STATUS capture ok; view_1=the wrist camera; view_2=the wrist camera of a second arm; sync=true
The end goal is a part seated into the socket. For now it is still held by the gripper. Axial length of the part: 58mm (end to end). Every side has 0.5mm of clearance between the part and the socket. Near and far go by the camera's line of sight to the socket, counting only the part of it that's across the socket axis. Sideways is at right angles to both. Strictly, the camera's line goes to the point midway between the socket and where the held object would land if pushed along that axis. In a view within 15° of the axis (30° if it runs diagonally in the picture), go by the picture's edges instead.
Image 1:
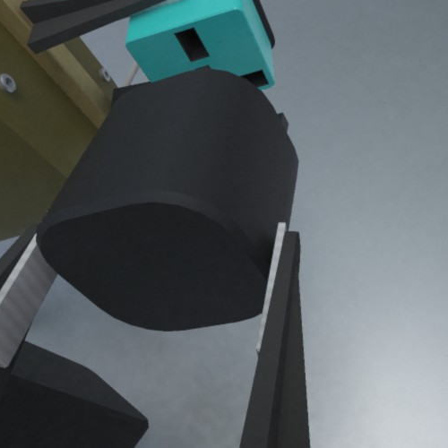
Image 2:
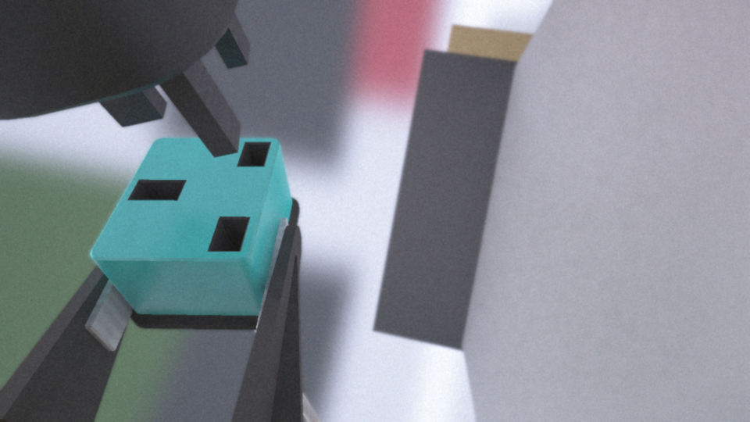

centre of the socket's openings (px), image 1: (204, 66)
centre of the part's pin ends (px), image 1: (224, 102)
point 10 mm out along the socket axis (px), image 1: (204, 89)
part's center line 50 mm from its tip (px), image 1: (172, 244)
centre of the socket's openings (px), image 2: (195, 190)
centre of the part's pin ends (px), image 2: (185, 108)
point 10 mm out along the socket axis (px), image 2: (178, 150)
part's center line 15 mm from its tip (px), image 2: (131, 35)
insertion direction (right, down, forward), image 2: [0.01, 0.67, 0.74]
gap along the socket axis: 15.6 mm
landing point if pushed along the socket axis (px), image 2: (210, 172)
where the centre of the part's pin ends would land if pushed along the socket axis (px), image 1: (223, 65)
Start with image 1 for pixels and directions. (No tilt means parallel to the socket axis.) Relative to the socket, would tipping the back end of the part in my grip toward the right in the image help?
Yes
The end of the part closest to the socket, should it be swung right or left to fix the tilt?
It should be swung left.
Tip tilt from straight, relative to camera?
6° away from the camera.
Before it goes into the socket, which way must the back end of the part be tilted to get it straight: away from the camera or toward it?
The back end must be tilted 6° away from the camera.
